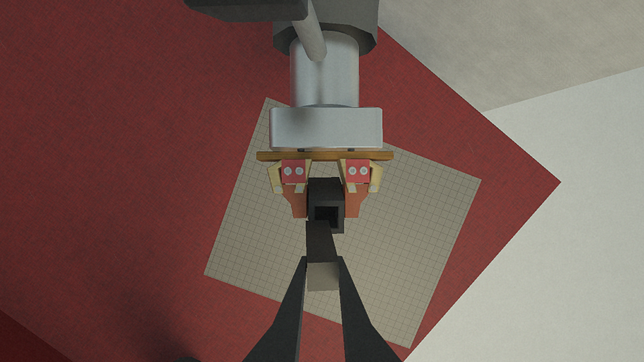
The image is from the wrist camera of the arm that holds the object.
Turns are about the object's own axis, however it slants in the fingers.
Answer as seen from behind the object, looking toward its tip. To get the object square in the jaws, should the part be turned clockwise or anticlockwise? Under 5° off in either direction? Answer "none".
none
